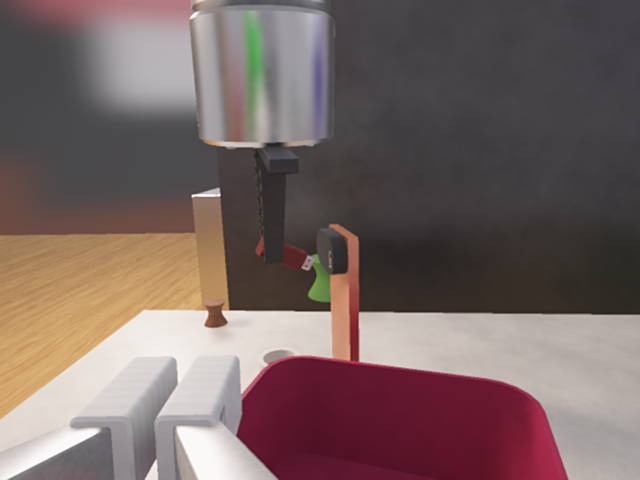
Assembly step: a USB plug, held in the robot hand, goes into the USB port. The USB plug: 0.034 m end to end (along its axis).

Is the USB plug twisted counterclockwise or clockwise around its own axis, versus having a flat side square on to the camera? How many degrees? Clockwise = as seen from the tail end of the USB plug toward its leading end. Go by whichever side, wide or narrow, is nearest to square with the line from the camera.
Hard to tell from this view: probably between 38° clockwise and 5° clockwise. I'd look again from closer, or from another side.
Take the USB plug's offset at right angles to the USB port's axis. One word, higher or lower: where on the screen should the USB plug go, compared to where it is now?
higher
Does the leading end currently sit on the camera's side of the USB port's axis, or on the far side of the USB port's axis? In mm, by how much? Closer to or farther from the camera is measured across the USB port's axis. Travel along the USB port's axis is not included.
Can't tell exactly from this view: probably between 9.0 mm to the camera's side and 3.0 mm to the far side. I'd look again from closer, or from another side.
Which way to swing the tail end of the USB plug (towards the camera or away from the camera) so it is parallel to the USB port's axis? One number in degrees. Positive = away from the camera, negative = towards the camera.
+27
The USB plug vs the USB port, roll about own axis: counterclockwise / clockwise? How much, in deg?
Unclear from this view: somewhere between 12° clockwise and 21° counterclockwise. A closer look or another angle would help.
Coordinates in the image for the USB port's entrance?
(330, 259)
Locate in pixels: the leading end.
(311, 263)
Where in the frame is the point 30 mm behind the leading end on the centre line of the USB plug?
(268, 247)
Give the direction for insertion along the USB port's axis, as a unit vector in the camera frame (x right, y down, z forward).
[0.98, -0.07, 0.17]
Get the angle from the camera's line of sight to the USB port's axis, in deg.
77°
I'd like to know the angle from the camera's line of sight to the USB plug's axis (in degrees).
56°
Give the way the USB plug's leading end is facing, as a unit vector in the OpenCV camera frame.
[0.78, 0.32, 0.53]
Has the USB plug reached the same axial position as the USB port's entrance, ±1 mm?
No
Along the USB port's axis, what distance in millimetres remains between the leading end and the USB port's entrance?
11.4 mm
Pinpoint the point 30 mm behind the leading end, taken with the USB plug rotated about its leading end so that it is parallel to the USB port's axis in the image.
(259, 268)
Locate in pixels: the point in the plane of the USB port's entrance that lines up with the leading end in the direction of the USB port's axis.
(330, 262)
